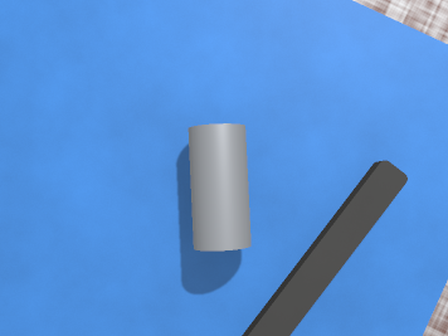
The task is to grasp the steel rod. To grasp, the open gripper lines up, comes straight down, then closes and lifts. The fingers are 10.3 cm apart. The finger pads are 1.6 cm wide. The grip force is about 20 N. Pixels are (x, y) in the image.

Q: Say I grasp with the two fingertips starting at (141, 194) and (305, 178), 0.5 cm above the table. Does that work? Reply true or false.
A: true
